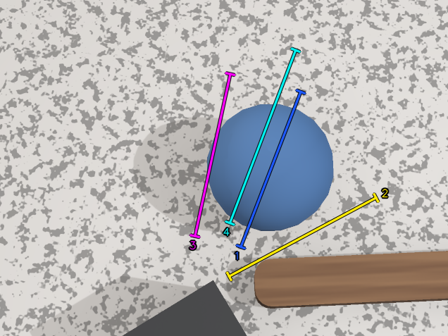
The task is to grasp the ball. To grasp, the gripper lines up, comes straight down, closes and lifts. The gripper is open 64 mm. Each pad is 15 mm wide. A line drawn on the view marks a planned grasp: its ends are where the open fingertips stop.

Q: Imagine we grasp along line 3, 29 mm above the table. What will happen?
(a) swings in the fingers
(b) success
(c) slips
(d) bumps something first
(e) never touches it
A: c
